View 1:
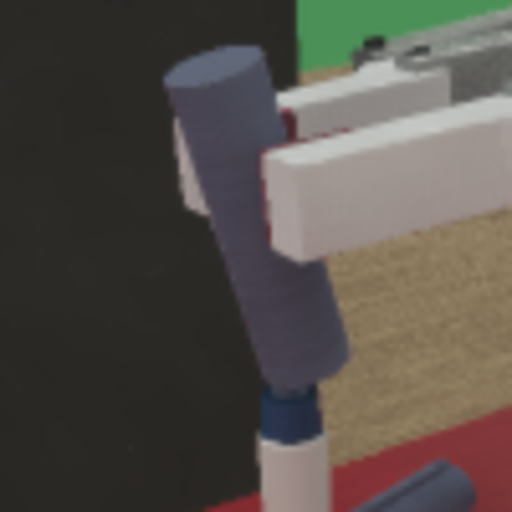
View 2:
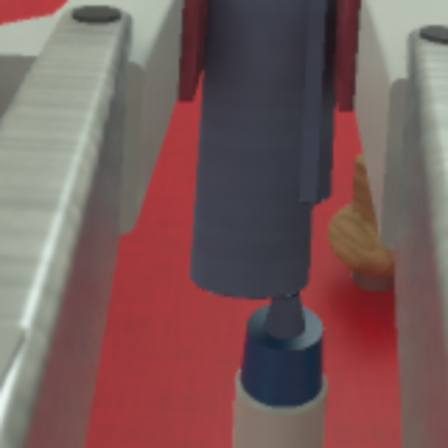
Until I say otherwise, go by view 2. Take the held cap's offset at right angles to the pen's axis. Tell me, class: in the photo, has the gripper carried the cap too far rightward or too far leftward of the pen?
It has carried it too far leftward.
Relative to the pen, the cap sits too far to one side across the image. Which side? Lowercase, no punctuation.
left
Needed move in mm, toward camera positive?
-1.1 mm
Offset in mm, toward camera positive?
1.1 mm
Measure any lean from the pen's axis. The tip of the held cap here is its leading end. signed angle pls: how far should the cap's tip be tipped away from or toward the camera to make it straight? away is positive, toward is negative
+15°
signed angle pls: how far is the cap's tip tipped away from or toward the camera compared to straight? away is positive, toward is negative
-15°
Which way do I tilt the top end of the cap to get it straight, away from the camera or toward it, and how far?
Toward the camera, 15 degrees
